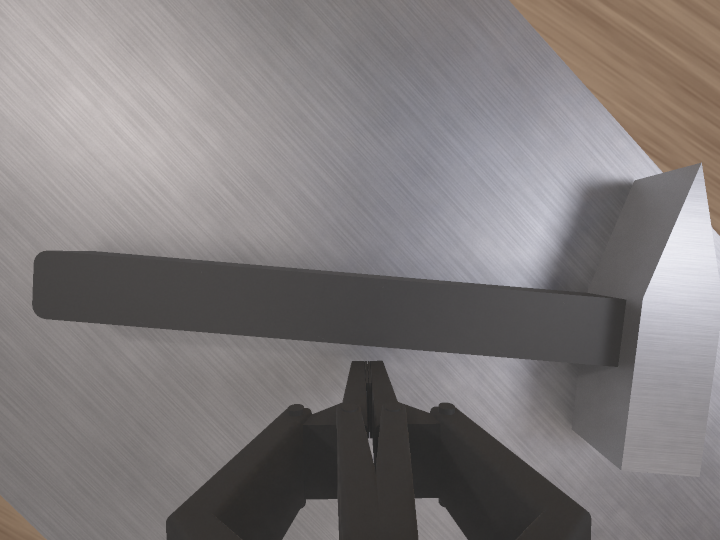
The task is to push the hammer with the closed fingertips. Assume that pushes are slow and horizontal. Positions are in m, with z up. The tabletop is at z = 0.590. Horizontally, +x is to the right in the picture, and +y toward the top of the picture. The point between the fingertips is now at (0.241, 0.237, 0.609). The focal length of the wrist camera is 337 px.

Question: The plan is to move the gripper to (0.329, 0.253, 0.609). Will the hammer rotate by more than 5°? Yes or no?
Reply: Yes

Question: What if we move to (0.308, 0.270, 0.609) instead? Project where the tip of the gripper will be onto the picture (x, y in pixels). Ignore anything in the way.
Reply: (524, 310)

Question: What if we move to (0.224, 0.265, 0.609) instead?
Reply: (328, 321)

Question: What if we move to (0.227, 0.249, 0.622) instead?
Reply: (330, 367)

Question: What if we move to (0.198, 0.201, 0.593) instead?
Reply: (277, 446)

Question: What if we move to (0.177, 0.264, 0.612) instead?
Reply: (214, 324)
